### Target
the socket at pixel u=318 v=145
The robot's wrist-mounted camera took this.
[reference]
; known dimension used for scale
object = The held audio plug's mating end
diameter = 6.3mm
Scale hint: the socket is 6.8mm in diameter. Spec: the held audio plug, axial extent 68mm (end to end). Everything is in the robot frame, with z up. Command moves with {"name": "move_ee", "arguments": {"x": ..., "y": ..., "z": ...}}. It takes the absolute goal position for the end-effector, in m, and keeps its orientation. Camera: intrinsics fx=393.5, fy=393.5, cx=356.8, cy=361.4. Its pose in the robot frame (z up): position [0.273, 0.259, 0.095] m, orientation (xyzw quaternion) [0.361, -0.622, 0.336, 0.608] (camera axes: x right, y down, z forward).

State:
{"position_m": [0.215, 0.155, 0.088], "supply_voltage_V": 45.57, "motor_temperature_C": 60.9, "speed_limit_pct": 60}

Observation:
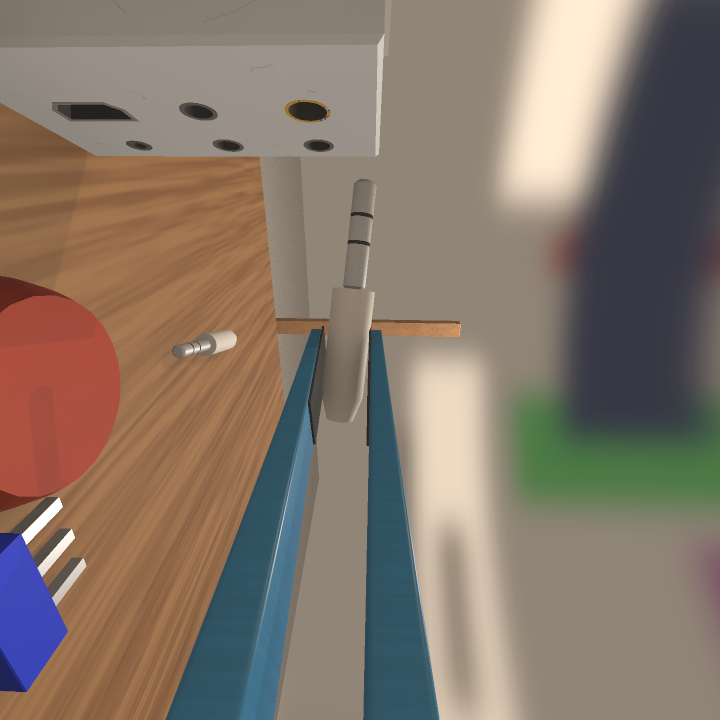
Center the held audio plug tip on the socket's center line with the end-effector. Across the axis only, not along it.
{"name": "move_ee", "arguments": {"x": 0.211, "y": 0.146, "z": 0.074}}
